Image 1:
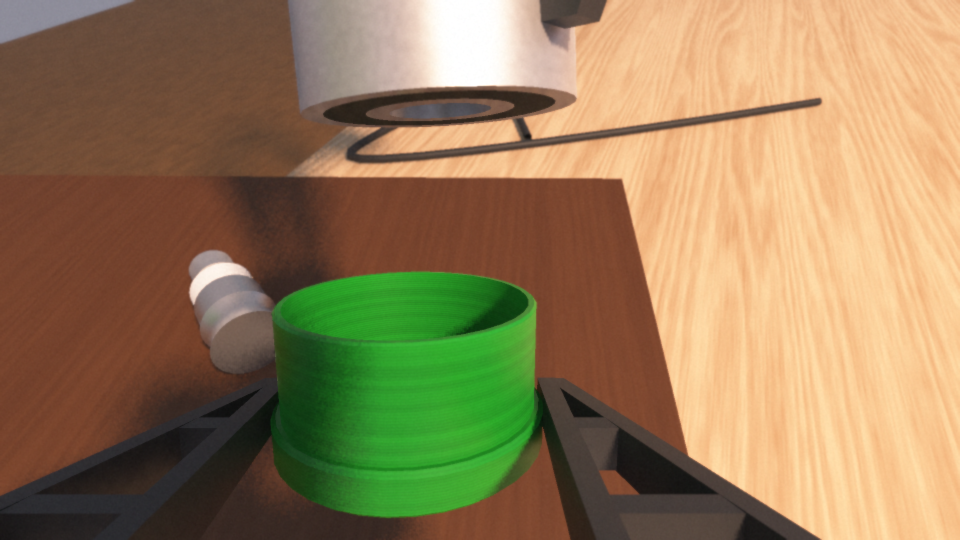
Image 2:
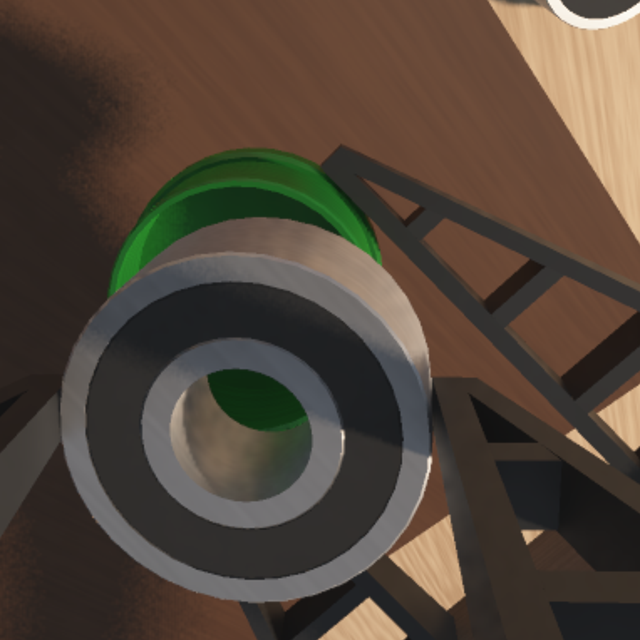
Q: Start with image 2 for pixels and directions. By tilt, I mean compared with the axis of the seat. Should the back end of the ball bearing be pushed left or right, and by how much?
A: Right, 4°

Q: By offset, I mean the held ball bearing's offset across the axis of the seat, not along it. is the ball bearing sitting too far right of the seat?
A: yes

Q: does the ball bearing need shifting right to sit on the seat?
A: no

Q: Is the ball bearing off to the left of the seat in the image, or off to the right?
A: It's off to the right.

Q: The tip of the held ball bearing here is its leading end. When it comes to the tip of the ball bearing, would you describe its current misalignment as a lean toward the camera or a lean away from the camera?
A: Toward

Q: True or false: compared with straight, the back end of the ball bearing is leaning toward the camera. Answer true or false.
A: false

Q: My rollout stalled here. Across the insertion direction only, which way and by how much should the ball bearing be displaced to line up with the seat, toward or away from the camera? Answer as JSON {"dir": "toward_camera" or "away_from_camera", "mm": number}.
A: {"dir": "away_from_camera", "mm": 3.6}
